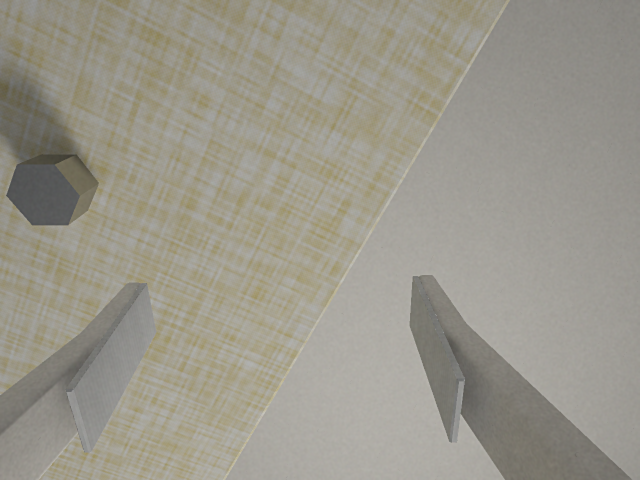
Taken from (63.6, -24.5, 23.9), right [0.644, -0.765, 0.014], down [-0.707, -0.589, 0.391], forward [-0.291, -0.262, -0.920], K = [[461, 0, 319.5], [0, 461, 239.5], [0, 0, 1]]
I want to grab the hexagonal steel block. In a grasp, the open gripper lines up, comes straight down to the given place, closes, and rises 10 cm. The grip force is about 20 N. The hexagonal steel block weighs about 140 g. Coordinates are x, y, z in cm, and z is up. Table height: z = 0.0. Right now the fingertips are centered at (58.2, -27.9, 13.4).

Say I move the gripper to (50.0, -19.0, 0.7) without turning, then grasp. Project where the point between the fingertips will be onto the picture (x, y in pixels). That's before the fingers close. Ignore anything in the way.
(62, 186)

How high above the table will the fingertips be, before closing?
0.7 cm

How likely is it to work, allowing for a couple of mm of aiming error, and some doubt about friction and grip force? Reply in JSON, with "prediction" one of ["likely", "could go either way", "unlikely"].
{"prediction": "likely"}
